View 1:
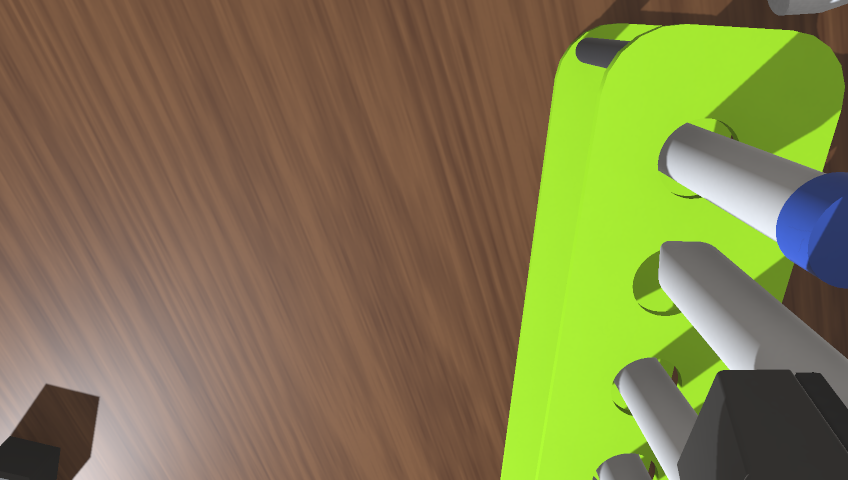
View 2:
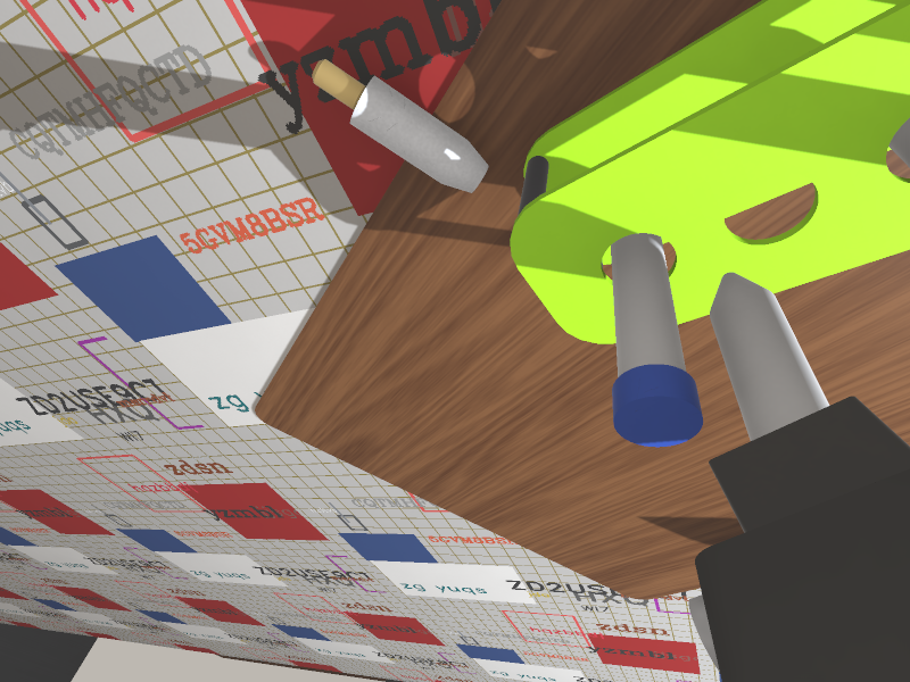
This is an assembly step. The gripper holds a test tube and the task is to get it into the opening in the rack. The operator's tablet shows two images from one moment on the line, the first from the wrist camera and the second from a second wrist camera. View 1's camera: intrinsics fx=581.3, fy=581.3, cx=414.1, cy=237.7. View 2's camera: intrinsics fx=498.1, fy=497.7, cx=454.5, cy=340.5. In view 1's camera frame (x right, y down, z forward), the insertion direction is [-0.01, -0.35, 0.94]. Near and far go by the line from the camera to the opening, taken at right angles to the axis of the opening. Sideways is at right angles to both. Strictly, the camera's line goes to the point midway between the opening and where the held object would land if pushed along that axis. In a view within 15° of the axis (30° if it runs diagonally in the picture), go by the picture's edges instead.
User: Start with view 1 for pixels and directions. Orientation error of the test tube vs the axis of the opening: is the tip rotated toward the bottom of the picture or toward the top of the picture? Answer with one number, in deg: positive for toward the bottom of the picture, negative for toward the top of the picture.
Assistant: -2

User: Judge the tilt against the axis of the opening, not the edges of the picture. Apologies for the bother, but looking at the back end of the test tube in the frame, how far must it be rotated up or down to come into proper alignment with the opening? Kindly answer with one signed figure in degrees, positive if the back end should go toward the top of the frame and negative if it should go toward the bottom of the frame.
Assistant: +2°

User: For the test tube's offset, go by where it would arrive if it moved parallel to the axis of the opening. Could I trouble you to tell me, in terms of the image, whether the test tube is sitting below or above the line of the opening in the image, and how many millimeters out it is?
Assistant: Above, 3.8 mm

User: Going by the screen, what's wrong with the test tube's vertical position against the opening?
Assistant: It's high

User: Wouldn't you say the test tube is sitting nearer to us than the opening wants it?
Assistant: Yes

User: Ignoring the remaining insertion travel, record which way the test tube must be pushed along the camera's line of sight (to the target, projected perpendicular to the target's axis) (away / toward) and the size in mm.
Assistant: Away, 9.7 mm

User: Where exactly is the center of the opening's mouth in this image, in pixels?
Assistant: (670, 282)

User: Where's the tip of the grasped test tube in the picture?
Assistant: (667, 247)

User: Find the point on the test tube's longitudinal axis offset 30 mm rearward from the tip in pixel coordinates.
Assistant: (773, 353)

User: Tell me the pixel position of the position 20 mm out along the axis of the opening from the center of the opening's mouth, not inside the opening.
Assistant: (728, 340)

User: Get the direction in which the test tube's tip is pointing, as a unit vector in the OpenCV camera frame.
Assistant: [0.00, -0.39, 0.92]

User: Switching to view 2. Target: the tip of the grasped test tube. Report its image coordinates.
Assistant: (729, 277)

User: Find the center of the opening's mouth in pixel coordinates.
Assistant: (770, 210)

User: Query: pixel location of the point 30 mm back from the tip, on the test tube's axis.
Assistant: (786, 416)

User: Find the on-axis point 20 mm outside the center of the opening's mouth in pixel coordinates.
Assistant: (806, 285)

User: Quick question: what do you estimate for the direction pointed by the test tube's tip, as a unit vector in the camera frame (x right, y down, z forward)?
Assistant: [0.15, -0.68, 0.71]

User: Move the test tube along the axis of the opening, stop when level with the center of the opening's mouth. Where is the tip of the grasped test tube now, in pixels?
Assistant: (722, 255)

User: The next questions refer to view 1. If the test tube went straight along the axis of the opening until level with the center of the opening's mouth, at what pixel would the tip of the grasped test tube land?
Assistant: (651, 233)

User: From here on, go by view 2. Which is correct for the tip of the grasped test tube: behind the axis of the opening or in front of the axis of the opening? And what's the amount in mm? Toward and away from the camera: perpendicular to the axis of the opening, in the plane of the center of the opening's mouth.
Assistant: behind, 5.2 mm

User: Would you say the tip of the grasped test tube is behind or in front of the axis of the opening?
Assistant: behind

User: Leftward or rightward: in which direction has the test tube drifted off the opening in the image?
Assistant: Leftward

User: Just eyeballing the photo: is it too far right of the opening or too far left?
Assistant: It's too far left.
